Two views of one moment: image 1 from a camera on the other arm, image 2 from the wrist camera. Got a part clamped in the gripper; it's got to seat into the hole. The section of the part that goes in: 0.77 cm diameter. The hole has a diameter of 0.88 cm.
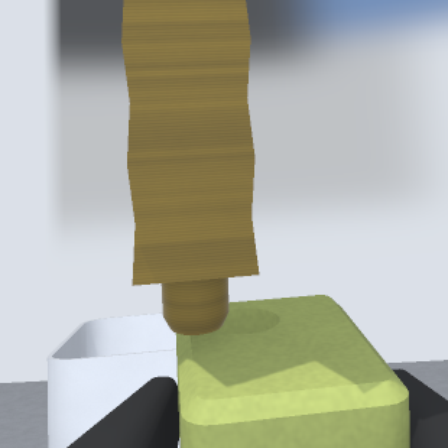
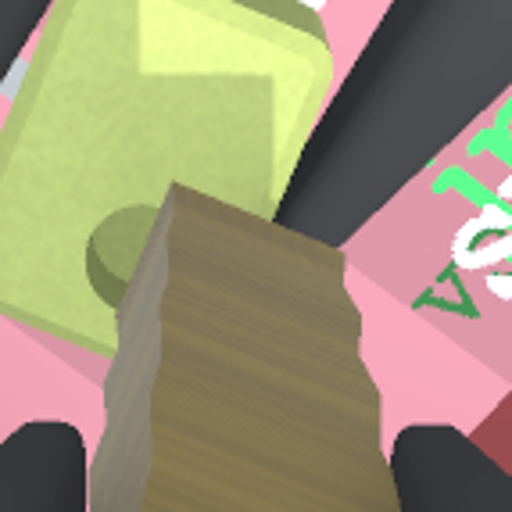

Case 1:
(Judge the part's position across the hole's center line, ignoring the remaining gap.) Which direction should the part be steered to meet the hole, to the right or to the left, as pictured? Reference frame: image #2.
It should be steered to the left.
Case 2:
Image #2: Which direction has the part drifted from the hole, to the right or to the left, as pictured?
It has drifted to the right.
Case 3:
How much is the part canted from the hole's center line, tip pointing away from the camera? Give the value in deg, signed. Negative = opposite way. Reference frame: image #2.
1
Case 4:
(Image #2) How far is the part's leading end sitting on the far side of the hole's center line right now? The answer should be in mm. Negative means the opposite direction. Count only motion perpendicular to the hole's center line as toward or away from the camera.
-1.6
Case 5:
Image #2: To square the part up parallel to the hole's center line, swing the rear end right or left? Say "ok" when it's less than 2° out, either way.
ok
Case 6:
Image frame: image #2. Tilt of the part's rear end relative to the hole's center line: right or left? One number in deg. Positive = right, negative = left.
1
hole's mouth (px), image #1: (244, 320)
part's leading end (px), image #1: (196, 324)
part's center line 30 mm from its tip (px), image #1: (186, 66)
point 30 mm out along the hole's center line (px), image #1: (236, 76)
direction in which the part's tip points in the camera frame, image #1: [0.04, 1.00, 0.04]
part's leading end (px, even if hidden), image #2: (229, 254)
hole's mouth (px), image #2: (141, 260)
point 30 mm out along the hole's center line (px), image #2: (111, 426)
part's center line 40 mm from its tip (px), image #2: (235, 492)
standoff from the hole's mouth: 1.3 mm
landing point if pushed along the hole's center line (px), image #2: (229, 248)
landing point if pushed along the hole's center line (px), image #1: (197, 335)
